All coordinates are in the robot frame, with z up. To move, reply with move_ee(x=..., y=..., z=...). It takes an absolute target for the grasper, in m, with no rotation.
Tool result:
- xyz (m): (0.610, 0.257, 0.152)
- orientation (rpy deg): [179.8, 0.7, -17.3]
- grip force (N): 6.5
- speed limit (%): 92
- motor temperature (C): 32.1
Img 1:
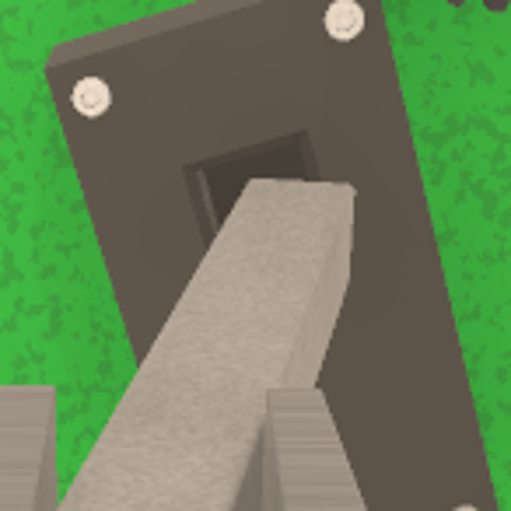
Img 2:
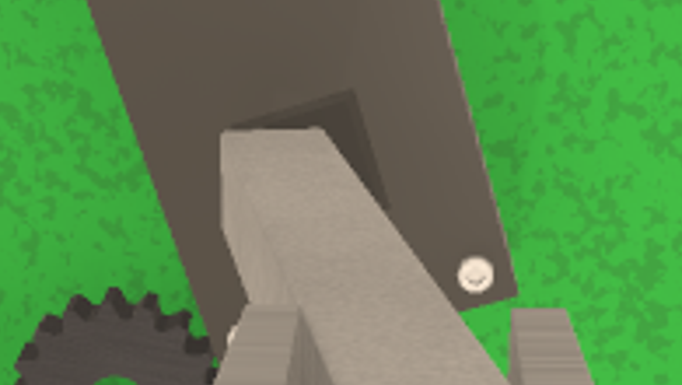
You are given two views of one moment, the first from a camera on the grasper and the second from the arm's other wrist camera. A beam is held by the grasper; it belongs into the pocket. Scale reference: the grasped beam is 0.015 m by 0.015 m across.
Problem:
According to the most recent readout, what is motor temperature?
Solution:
32.1 C
